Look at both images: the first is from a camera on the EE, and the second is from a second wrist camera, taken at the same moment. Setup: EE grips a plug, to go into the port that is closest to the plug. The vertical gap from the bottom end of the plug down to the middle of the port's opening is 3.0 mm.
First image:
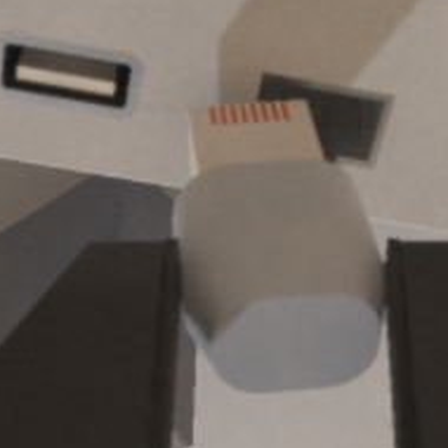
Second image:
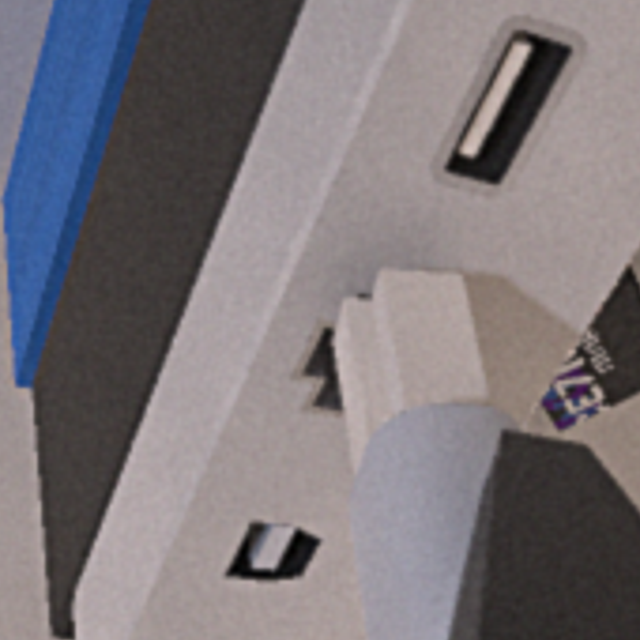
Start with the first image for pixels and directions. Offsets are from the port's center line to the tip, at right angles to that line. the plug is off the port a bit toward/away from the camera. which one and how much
toward, 1 mm

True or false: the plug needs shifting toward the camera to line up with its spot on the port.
False

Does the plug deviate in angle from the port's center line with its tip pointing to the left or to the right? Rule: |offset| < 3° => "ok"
left

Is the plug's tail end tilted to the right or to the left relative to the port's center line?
right

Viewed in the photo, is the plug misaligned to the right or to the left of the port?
Left

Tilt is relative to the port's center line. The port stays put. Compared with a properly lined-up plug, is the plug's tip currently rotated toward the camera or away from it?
The tip is rotated 2.0° toward the camera.

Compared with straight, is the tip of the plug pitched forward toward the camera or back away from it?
The tip is pitched forward toward the camera.

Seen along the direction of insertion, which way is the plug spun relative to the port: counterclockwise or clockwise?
It's spun counterclockwise.

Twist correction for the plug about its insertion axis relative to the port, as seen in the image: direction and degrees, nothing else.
clockwise 12.2°
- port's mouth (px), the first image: x=319, y=121
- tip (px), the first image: x=246, y=131
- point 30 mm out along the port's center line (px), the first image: x=338, y=293
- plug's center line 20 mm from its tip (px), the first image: x=273, y=246
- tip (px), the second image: x=405, y=320
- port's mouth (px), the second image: x=374, y=363
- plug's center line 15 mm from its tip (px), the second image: x=433, y=469
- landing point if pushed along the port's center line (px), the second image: x=398, y=295
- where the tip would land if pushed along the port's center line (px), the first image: x=246, y=117

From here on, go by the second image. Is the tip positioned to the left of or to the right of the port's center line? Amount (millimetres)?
right, 3 mm
